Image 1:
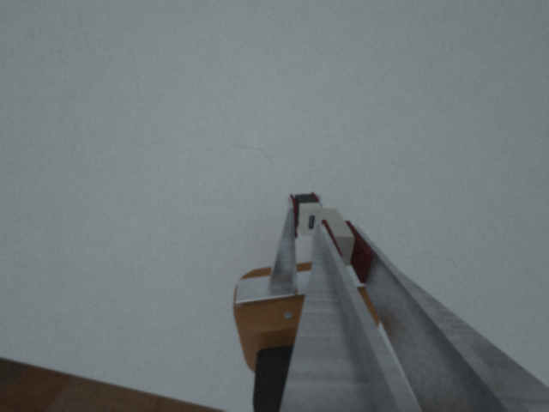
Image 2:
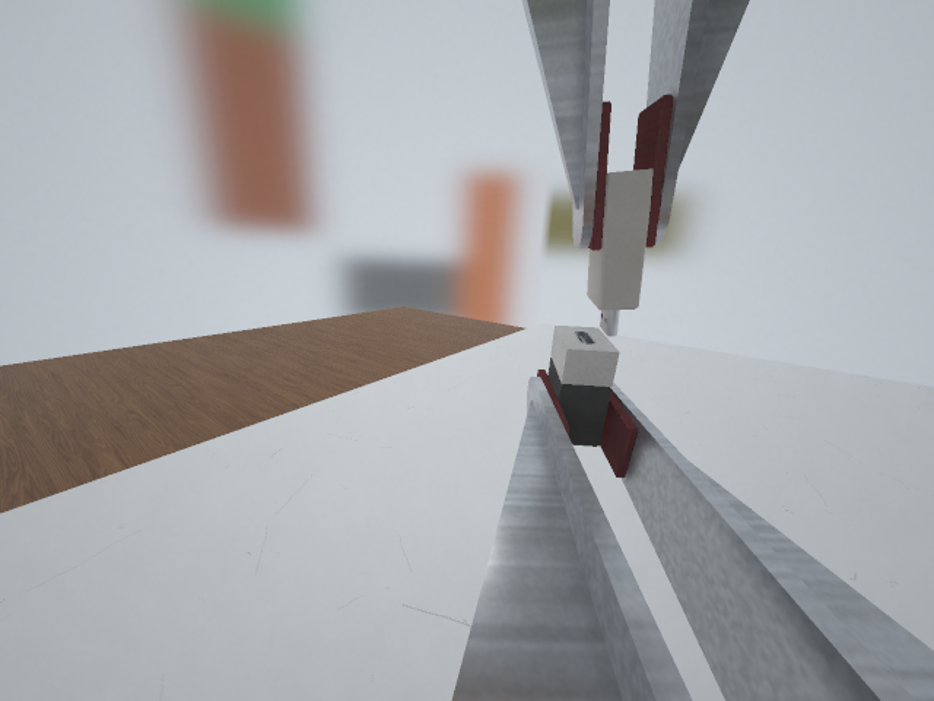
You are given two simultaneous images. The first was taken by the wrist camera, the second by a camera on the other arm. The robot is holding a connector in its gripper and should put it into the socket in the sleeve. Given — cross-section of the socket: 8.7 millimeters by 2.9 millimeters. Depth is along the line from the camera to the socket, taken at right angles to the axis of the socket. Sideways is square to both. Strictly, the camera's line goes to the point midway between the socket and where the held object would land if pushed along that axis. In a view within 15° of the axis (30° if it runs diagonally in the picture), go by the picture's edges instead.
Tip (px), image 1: [324, 214]
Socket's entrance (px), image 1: [311, 222]
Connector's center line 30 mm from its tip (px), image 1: [339, 246]
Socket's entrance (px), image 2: [584, 337]
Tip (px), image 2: [608, 331]
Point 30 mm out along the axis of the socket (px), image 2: [608, 191]
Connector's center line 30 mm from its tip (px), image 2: [619, 193]
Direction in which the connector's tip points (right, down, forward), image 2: [0.07, 0.92, 0.38]
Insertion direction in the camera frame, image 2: [-0.03, 0.92, 0.38]
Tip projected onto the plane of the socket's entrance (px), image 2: [608, 332]
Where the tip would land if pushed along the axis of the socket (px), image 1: [324, 214]
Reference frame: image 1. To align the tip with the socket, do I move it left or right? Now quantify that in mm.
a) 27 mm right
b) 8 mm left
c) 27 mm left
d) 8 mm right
b
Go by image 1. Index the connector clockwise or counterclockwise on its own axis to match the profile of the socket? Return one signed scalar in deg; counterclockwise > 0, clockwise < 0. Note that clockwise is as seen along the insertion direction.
2.0
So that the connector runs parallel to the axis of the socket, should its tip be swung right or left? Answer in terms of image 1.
Left
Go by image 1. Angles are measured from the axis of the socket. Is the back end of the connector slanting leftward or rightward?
It slants leftward.
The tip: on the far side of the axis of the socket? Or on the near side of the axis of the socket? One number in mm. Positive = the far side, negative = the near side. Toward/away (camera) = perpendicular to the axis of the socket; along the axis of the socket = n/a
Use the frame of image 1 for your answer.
0
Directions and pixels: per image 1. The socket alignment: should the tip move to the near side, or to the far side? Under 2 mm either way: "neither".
neither
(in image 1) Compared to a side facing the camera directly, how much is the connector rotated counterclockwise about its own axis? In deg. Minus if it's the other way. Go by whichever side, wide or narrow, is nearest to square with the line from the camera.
-29.3
